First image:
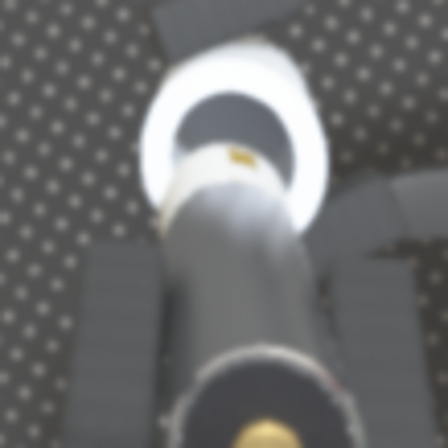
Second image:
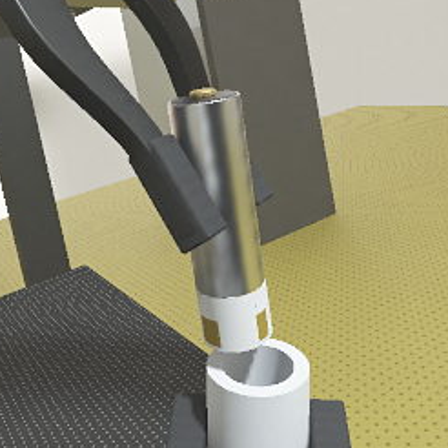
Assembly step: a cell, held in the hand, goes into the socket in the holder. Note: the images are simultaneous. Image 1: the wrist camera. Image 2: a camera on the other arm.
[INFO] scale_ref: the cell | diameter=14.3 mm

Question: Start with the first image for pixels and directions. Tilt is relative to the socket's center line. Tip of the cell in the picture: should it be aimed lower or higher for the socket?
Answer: lower
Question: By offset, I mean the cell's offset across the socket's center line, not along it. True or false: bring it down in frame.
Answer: False
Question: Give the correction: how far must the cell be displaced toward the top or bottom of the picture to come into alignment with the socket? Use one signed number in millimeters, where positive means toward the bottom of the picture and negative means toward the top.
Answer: -4.8 mm
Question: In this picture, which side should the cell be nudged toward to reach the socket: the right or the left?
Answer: It should be nudged toward the right.
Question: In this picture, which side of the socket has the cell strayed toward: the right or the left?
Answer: It has strayed toward the left.
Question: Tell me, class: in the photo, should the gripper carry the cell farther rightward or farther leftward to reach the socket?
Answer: It should carry it farther rightward.
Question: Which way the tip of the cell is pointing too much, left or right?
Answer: It points too much to the left.
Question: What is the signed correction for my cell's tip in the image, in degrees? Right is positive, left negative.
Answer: 4°
